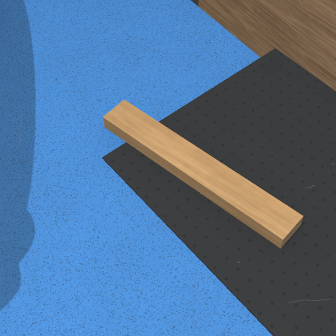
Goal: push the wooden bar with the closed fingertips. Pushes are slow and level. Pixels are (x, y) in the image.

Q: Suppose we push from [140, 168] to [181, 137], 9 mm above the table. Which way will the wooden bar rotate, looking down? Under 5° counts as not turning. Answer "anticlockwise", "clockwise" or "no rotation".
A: clockwise
